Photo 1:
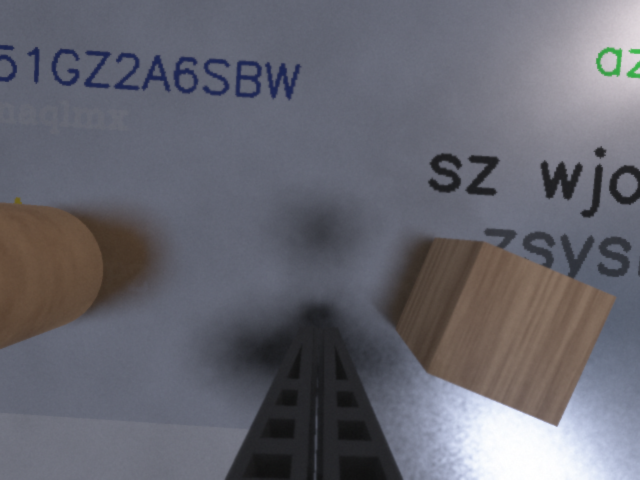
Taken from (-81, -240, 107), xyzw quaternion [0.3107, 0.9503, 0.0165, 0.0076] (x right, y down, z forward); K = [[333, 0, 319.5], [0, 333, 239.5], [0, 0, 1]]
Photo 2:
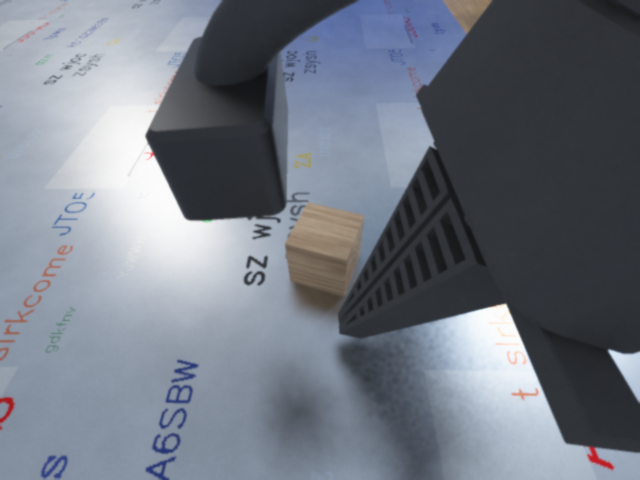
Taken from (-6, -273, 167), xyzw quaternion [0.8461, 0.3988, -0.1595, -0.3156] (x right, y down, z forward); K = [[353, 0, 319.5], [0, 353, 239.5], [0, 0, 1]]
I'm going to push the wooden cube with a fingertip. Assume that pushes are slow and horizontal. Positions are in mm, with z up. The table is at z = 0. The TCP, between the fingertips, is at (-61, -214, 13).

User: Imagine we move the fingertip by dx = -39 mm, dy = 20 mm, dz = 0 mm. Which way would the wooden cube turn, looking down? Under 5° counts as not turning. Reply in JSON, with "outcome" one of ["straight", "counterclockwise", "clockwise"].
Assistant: {"outcome": "counterclockwise"}
